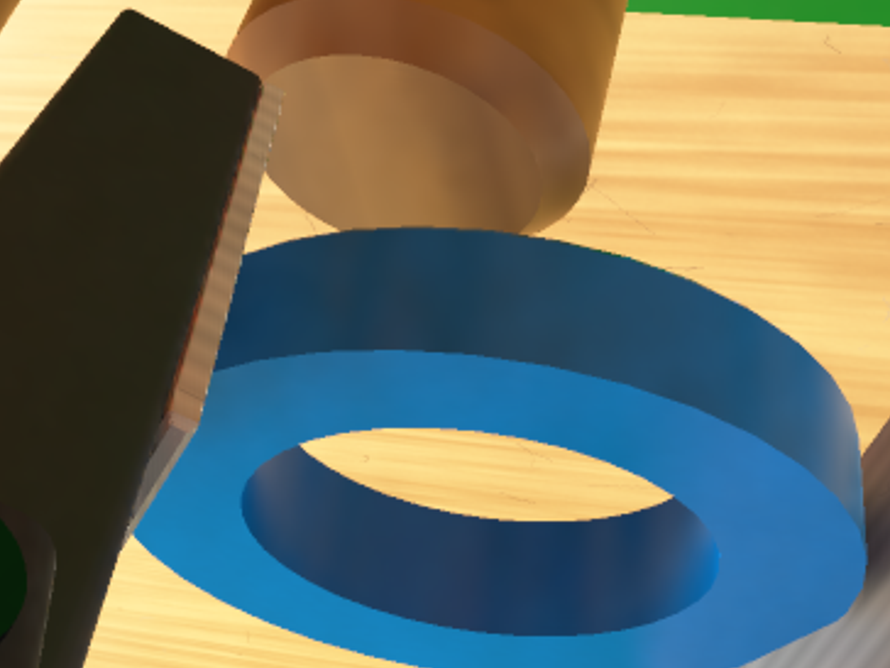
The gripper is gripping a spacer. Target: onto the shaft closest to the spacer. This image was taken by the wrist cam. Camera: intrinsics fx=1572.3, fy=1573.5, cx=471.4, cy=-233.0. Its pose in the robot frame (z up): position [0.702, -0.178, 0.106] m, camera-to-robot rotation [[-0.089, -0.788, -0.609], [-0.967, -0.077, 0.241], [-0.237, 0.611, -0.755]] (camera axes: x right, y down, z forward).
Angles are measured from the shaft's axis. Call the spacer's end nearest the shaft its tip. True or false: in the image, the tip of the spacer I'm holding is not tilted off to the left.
False
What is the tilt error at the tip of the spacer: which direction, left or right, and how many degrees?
Left, 7.4°
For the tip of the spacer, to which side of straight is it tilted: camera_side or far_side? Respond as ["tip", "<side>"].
["tip", "camera_side"]
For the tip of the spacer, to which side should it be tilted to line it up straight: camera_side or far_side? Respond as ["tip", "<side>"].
["tip", "far_side"]
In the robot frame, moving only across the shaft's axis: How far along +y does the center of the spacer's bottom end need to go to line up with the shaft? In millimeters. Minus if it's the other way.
6.5
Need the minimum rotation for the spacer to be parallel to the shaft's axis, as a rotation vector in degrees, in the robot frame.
[-7, 4, 0]
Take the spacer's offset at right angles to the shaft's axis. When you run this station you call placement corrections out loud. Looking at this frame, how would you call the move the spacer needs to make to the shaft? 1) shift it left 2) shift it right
1
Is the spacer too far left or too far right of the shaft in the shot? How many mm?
Right, 8.0 mm
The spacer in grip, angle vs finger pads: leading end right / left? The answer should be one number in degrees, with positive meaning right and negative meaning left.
-7.6
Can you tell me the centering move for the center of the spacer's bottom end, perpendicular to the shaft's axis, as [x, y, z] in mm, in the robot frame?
[6.6, 6.5, 0.0]
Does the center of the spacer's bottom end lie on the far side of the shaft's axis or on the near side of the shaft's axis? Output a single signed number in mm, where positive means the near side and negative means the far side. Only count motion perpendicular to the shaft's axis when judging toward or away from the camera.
-4.7
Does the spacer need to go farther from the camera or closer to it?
Closer to the camera, by 4.7 mm.
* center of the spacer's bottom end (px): (490, 422)
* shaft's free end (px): (391, 160)
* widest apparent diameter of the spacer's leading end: 725 px
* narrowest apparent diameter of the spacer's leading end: 336 px
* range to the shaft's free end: 7.9 cm
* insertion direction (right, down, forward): [0.24, -0.61, 0.76]
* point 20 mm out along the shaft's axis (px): (251, 567)
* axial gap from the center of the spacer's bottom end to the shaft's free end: 8.8 mm
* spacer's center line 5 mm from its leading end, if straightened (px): (464, 527)
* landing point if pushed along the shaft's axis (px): (530, 261)
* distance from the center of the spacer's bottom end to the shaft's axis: 9.3 mm
